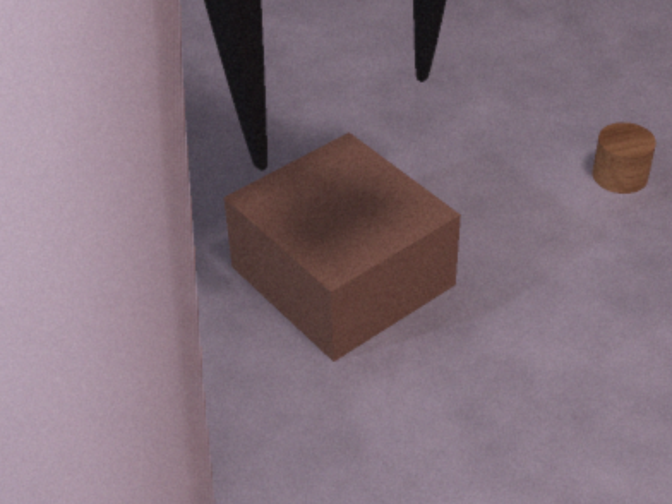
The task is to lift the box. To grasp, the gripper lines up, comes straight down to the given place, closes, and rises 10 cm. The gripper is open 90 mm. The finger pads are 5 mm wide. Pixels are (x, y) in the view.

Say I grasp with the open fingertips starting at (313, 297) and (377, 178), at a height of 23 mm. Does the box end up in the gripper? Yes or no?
No
